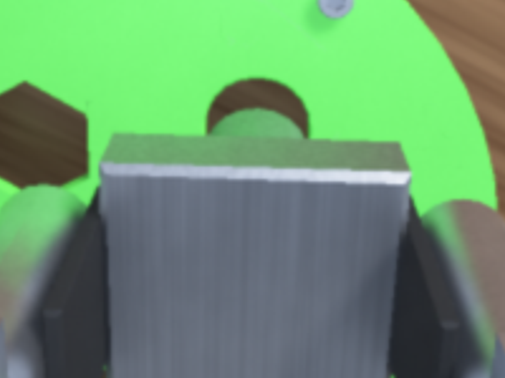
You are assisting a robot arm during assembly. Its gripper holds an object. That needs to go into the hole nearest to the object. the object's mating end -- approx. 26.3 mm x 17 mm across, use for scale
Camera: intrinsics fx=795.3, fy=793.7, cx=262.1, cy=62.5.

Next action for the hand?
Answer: It's lined up and straight, so push it straight in.
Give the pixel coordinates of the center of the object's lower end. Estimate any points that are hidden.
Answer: (255, 180)
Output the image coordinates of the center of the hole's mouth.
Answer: (256, 152)
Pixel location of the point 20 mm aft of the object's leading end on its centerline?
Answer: (253, 243)
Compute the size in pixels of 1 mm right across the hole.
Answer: 5.6
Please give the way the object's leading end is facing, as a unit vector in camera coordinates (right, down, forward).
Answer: [0.01, -0.31, 0.95]
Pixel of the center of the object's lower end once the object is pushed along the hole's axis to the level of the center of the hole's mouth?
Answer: (256, 152)
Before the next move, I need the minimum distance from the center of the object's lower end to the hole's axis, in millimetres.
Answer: 0.1
